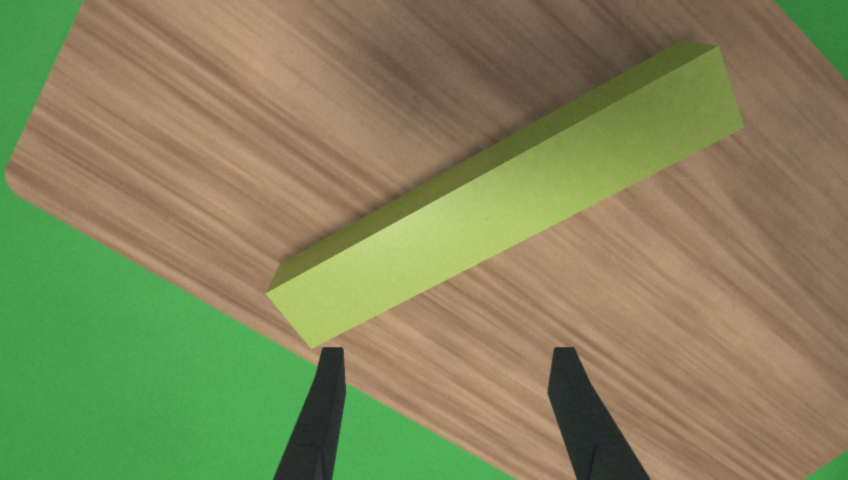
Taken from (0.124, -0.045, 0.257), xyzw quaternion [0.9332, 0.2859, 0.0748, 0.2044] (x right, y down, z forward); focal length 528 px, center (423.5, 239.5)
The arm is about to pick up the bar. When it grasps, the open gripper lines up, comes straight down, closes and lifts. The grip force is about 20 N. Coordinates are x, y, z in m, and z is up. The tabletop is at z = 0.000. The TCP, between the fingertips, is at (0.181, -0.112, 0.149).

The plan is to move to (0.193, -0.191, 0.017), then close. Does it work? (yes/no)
no
